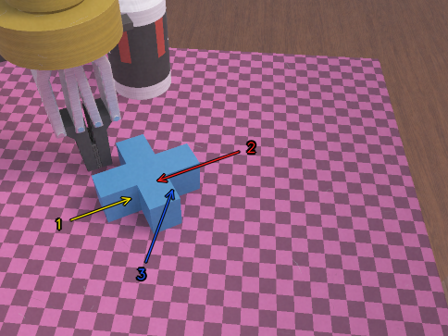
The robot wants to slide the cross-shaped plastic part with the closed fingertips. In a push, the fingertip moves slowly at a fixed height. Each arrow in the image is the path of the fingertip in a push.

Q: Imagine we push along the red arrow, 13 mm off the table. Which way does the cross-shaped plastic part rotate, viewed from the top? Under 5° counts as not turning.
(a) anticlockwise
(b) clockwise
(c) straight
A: c
